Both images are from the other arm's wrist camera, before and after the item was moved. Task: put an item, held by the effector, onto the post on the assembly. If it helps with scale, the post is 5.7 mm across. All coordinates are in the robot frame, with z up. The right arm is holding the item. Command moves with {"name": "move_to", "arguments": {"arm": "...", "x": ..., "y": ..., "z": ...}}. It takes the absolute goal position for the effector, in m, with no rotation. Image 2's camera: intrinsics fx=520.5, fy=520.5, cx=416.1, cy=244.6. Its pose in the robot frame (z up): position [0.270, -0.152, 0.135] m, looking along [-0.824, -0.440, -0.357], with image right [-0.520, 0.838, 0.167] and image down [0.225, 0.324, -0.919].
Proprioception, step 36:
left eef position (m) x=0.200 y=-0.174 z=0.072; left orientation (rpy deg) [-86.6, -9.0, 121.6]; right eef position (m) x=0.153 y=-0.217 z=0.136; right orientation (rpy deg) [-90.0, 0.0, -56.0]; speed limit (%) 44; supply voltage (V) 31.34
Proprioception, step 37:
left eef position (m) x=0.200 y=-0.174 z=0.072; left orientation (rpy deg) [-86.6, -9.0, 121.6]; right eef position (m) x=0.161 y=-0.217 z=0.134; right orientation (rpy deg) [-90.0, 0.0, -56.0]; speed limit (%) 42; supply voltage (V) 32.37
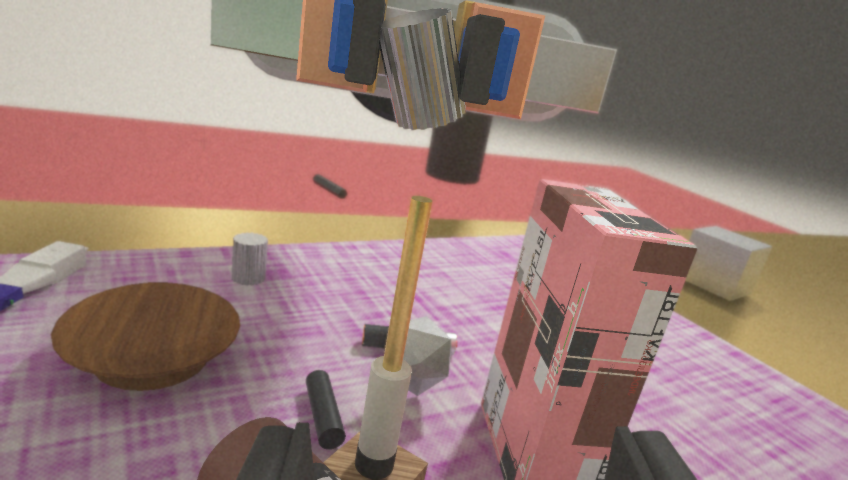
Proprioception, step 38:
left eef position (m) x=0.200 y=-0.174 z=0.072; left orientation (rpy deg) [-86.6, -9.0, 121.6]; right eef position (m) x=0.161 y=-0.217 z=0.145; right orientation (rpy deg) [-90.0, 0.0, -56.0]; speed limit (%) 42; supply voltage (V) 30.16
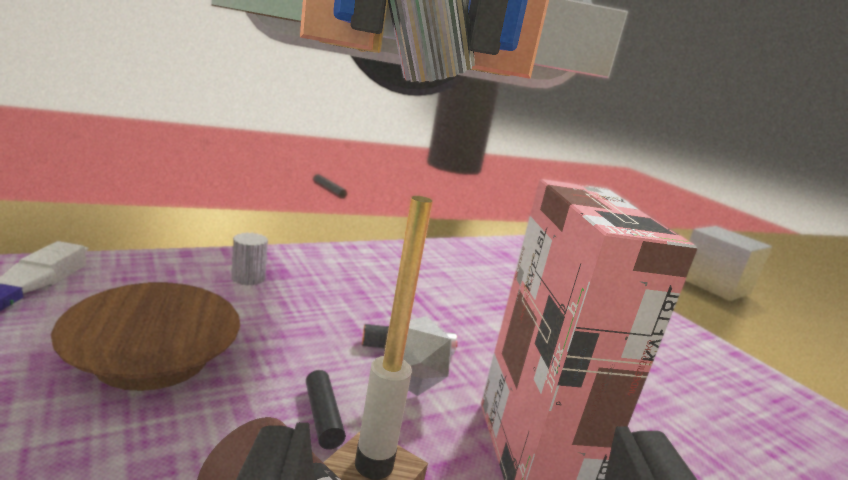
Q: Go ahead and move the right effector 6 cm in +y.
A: {"name": "move_to", "arguments": {"arm": "right", "x": 0.161, "y": -0.157, "z": 0.145}}
